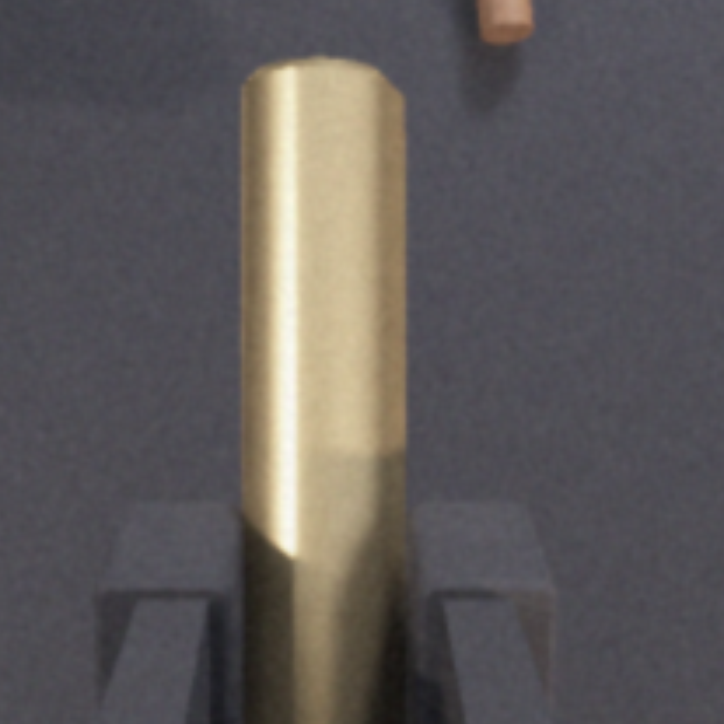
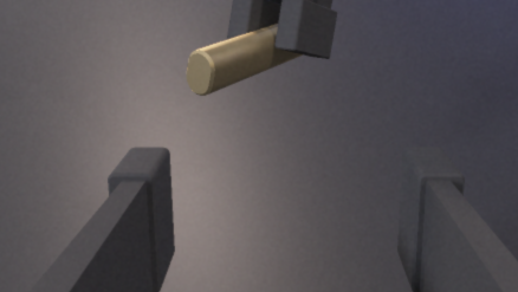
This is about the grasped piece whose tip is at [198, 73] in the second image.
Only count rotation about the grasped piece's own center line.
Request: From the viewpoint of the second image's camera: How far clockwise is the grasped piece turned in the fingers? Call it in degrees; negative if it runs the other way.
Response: 17
